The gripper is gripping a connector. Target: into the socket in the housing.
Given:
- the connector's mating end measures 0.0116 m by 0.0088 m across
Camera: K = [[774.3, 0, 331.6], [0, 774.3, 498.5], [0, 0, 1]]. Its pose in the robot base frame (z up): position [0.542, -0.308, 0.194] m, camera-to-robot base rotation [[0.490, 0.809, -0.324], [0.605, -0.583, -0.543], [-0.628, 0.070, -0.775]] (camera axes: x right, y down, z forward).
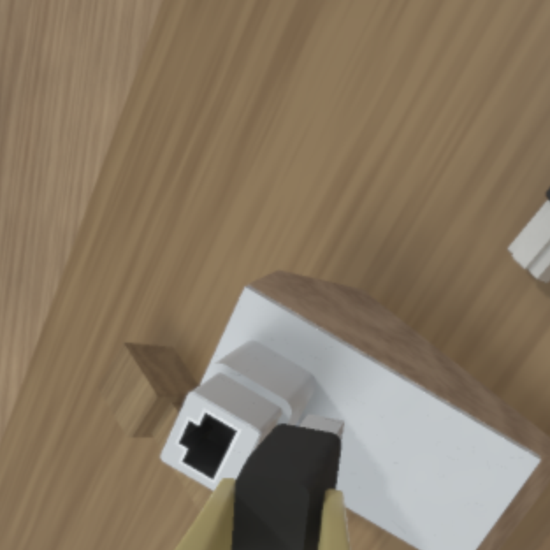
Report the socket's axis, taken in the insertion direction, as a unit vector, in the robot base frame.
[-0.51, -0.13, -0.85]
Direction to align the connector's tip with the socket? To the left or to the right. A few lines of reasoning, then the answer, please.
Tip at (323,447), socket at (209,446)
Gap along the axis ≈ 9.7 mm
Pushed straight in, it lands at (334,430)
Its miss has a component of 125.9 px to the right
Scale that way ≈ 4.93 px/mm
Offset = 125.9 / 4.93 = 25.5 mm
Final answer: Left
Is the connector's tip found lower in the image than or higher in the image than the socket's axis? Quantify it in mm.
5.1 mm higher
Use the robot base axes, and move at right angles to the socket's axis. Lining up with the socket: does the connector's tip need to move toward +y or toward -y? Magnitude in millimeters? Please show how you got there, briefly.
Move to the right ≈ -25.5 mm, along [0.61, 0.65, -0.46]
Move toward the bottom of the picture ≈ 5.1 mm, along [0.61, -0.75, -0.24]
y: -25.5 × 0.65 + 5.1 × -0.75 = -20.4 mm
Final answer: 20.4 mm -y
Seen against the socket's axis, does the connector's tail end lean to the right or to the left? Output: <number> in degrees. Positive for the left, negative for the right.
0
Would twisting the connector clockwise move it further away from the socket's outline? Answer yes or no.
No
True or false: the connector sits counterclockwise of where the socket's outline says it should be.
True.
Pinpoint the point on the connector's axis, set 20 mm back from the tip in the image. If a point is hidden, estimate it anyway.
(295,489)
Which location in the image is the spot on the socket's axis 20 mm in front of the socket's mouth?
(169,483)
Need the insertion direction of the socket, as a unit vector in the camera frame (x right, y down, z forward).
[0.21, -0.39, 0.90]
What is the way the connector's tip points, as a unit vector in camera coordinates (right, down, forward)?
[0.21, -0.39, 0.90]
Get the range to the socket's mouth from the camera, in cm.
15.7 cm
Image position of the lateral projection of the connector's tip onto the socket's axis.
(191,463)
